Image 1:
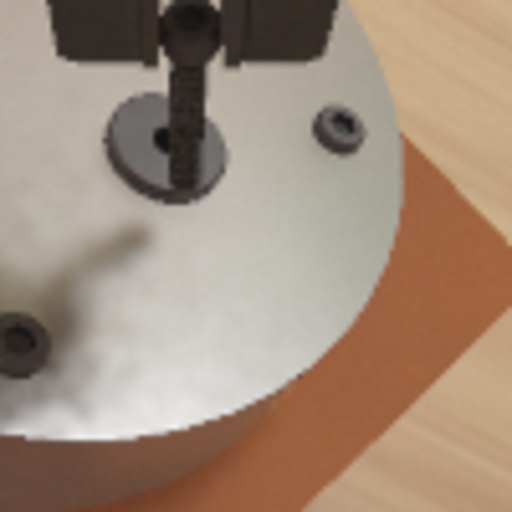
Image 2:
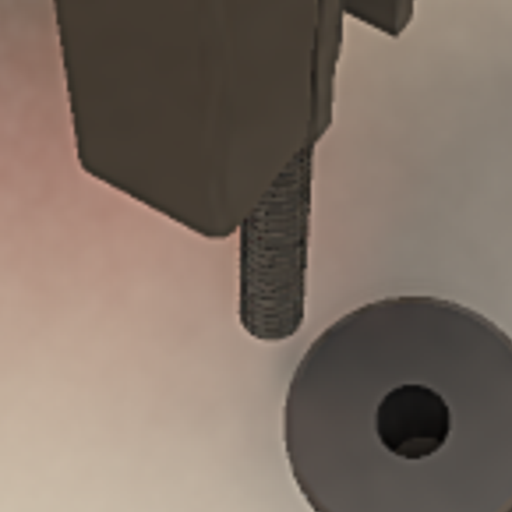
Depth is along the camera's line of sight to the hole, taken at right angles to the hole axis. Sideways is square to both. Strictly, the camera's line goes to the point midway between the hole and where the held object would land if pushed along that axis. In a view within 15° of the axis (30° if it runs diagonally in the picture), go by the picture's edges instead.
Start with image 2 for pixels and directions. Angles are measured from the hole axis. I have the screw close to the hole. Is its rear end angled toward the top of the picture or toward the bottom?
Top

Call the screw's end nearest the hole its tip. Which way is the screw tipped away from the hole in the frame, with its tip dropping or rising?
dropping

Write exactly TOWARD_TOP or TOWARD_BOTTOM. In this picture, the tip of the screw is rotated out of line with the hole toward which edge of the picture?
TOWARD_BOTTOM

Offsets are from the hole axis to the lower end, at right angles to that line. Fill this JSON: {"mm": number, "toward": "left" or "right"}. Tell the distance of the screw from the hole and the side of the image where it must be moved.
{"mm": 6.1, "toward": "right"}

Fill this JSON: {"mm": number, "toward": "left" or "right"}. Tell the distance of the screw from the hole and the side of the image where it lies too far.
{"mm": 6.1, "toward": "left"}

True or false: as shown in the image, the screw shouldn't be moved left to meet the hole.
True

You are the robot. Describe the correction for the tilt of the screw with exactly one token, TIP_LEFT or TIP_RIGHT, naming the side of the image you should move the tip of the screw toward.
TIP_RIGHT

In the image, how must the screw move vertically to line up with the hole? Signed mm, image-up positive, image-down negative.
-4.2 mm

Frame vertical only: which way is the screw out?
Toward the top
